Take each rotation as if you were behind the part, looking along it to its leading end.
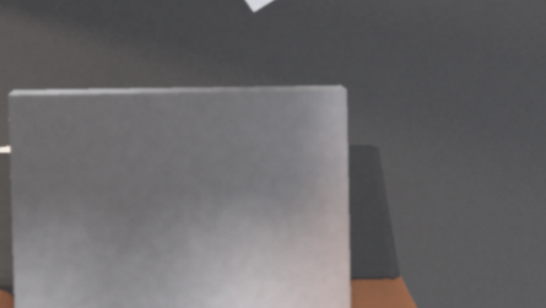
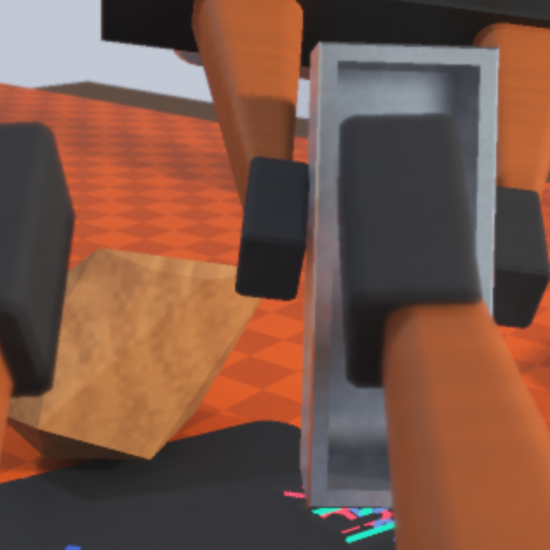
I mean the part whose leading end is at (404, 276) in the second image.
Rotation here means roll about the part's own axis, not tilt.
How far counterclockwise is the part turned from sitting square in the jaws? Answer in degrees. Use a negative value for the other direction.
-6
